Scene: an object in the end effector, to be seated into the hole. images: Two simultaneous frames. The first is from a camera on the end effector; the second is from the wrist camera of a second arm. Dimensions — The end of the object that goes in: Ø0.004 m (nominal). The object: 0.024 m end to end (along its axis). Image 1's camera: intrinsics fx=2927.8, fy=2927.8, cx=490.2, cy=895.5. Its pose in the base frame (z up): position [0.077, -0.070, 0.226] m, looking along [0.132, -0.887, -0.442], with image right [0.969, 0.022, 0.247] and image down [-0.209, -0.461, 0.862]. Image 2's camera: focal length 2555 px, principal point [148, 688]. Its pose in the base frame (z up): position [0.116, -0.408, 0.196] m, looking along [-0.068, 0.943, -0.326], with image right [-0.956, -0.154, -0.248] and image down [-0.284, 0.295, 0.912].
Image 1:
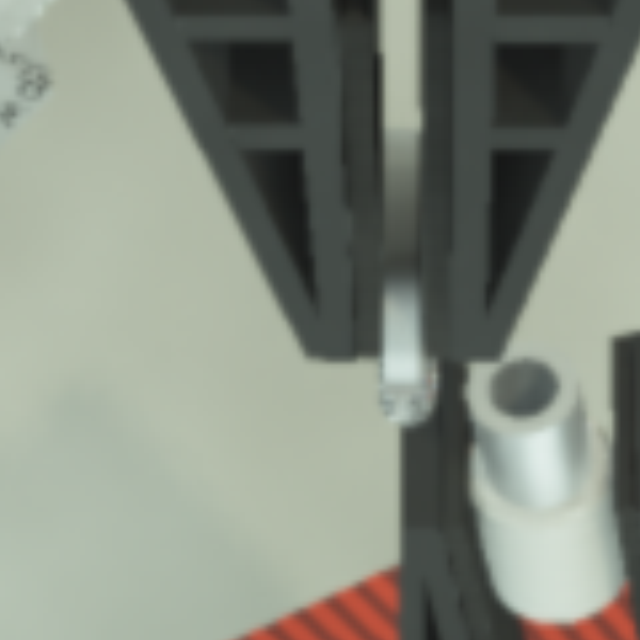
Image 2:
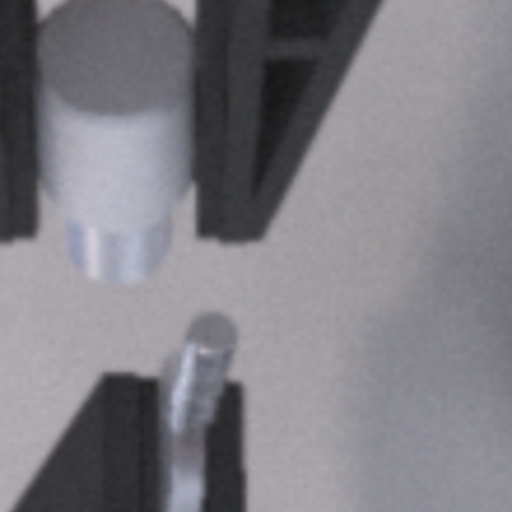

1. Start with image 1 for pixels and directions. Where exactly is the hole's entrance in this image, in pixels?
[523, 388]
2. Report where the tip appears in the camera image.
[407, 400]
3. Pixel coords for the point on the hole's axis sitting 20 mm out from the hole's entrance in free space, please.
[485, 210]
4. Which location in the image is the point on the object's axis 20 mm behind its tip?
[403, 242]
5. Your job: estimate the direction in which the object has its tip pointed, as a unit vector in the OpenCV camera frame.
[-0.02, 0.33, 0.94]
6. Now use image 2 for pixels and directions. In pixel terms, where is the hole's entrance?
[118, 235]
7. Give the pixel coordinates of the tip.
[213, 331]
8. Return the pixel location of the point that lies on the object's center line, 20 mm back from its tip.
[173, 464]
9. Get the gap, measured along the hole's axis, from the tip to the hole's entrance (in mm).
6 mm
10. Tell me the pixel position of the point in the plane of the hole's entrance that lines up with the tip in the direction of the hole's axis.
[215, 291]
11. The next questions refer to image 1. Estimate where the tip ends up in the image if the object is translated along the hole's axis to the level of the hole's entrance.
[421, 451]
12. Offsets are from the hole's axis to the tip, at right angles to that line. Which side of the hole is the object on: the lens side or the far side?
the lens side
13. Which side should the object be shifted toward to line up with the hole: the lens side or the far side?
the far side
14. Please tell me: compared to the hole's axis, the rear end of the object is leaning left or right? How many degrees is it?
Right, 7.1°
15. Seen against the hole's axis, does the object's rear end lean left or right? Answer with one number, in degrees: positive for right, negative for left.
7.1
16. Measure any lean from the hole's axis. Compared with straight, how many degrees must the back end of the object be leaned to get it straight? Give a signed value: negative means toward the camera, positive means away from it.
+7.5°
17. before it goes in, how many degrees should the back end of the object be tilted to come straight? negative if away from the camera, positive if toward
-7.5°
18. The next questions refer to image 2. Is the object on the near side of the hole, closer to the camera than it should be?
Yes
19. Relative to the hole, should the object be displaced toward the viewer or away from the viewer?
Away from the viewer
